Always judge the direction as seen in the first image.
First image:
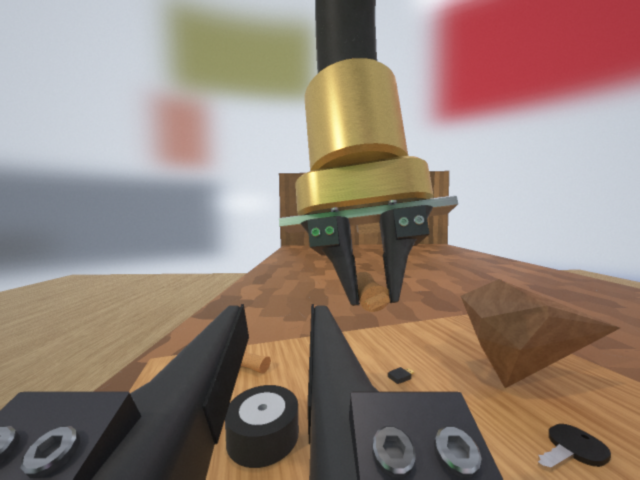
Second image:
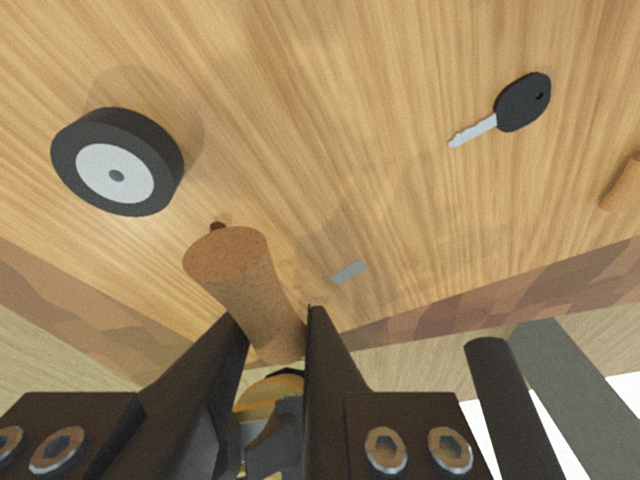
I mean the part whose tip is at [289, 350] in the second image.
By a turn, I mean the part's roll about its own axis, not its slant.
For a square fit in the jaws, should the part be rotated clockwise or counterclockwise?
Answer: clockwise
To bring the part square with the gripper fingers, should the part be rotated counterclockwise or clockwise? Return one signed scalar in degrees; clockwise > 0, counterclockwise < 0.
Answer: 16
